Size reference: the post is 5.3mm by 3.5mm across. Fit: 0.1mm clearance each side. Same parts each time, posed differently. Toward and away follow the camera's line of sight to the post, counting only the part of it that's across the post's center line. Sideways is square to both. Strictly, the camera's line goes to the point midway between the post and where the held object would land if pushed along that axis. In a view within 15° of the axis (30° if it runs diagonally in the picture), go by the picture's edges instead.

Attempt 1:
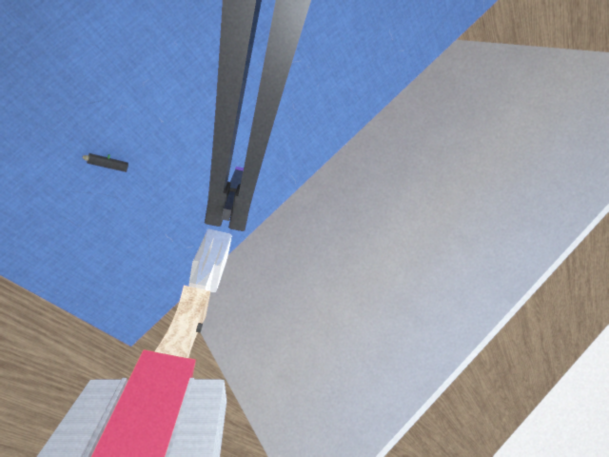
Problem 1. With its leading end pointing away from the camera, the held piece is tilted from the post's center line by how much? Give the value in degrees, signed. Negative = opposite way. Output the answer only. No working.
-8
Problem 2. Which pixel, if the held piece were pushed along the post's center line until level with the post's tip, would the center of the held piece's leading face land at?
(224, 221)

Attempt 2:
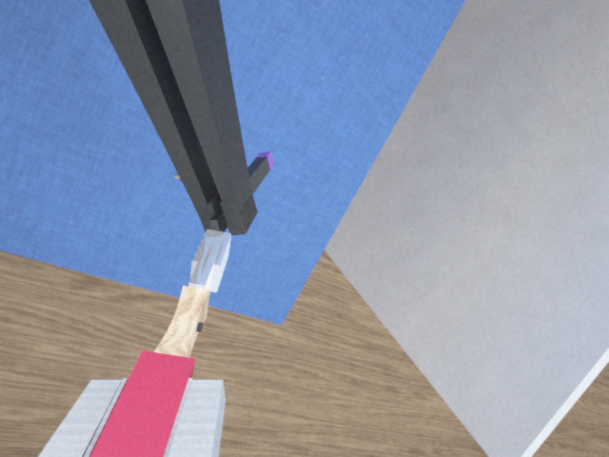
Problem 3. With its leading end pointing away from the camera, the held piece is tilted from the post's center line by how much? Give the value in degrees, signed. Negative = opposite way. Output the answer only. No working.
7
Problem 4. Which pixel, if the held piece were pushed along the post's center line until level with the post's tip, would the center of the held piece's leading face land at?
(229, 227)
